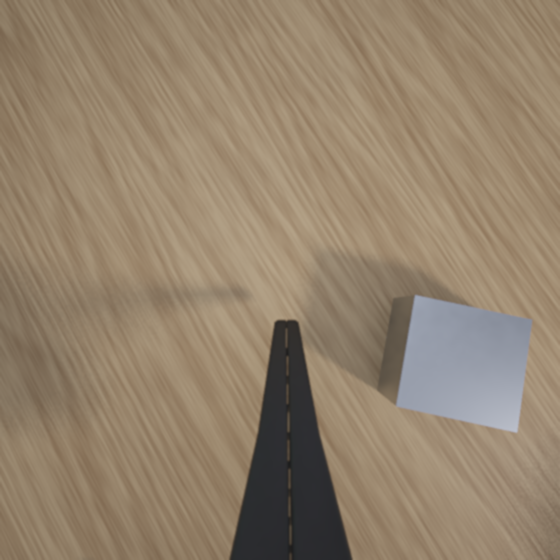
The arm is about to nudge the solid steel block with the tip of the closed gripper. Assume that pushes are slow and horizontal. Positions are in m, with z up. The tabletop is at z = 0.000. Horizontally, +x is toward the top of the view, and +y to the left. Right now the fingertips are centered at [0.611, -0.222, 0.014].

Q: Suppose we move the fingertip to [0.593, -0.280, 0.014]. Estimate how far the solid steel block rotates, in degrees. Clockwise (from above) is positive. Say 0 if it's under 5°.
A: -29

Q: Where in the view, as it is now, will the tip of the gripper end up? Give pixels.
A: [431, 367]

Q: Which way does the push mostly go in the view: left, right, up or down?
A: right

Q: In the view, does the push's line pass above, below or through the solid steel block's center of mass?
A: Below it

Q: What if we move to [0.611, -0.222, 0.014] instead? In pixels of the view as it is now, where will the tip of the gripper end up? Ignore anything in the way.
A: [286, 322]

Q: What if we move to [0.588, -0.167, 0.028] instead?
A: [136, 390]
